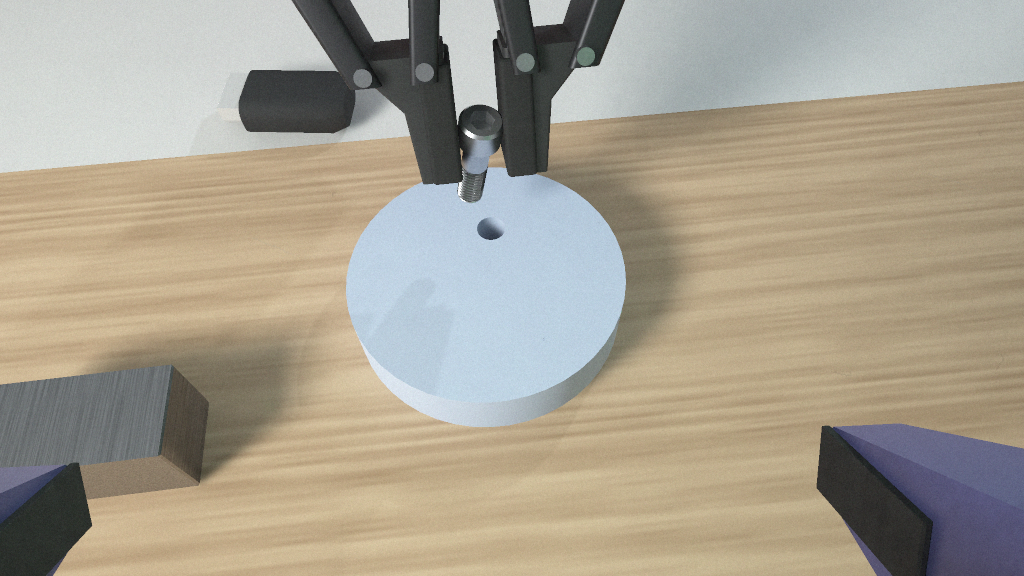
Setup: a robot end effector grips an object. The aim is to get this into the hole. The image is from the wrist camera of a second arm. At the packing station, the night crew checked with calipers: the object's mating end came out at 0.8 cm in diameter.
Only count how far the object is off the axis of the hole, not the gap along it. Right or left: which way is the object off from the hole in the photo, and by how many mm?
Left, 5.8 mm
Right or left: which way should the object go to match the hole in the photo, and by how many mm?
Right, 5.8 mm
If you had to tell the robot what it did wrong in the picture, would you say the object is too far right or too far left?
I'd say it's too far left.
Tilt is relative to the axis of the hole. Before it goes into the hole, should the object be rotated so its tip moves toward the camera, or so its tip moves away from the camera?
It should be rotated so its tip moves toward the camera.
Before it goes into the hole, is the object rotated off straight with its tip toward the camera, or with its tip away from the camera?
It's rotated with its tip away from the camera.
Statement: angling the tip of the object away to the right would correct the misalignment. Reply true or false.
true
